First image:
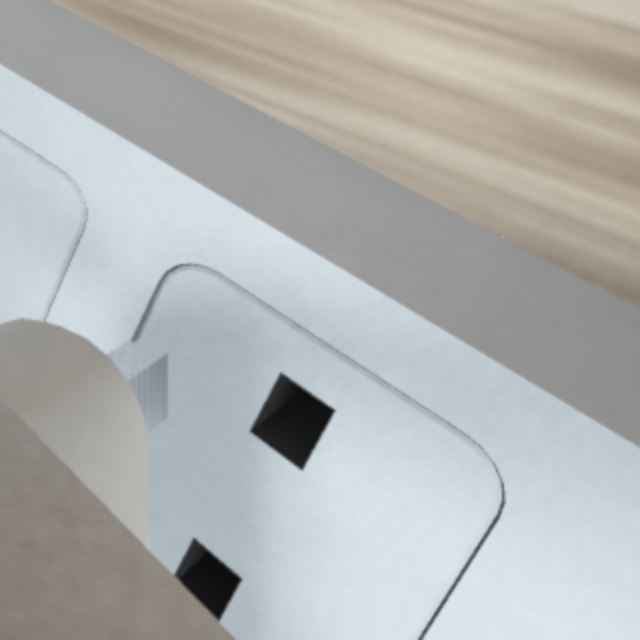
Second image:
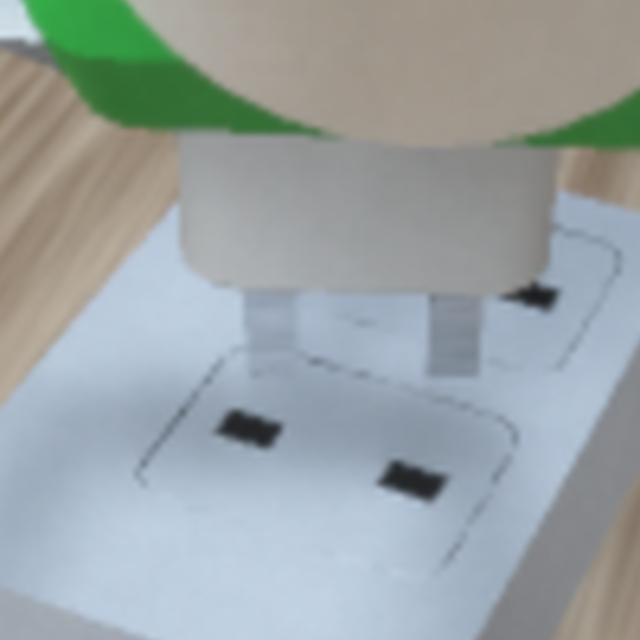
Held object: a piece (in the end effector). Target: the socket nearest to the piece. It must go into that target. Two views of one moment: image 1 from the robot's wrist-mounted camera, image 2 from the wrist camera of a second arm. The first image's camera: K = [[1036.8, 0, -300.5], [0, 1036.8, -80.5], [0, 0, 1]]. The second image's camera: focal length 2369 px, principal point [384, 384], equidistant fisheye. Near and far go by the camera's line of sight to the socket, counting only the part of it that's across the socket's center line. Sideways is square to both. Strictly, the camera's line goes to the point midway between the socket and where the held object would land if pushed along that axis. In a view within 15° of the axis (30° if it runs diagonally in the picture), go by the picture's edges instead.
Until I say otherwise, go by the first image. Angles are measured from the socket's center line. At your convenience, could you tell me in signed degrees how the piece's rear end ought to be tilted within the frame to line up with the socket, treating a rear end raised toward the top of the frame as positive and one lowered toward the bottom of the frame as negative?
+2°
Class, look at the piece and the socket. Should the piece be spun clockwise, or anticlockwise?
clockwise
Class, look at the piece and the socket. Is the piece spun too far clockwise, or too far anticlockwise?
anticlockwise
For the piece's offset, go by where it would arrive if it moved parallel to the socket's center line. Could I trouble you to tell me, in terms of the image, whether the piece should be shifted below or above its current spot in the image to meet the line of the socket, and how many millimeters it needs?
Below, 6 mm
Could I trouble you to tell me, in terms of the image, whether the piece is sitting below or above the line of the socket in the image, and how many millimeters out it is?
Above, 6 mm
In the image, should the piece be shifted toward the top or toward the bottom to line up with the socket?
Toward the bottom
